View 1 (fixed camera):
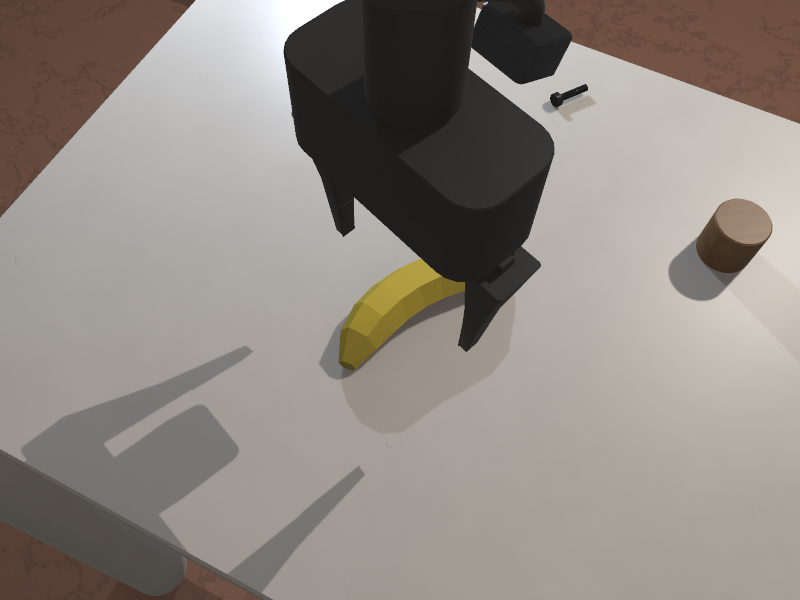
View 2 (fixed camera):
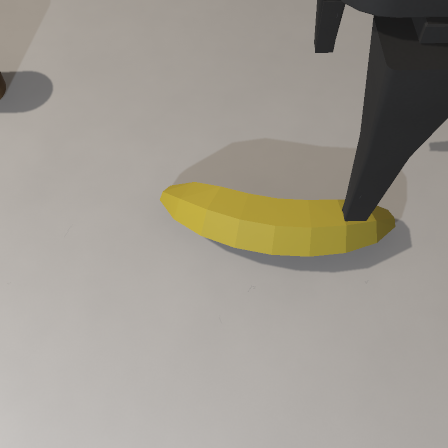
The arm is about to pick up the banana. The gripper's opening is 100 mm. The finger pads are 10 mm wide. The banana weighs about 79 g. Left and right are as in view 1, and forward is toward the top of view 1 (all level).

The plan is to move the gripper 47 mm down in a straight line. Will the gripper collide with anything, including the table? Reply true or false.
false
